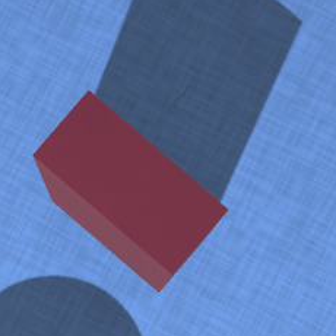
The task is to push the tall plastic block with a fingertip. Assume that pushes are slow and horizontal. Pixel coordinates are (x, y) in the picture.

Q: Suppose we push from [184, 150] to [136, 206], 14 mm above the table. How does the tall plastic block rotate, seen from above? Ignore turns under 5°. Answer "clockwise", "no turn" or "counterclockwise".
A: no turn
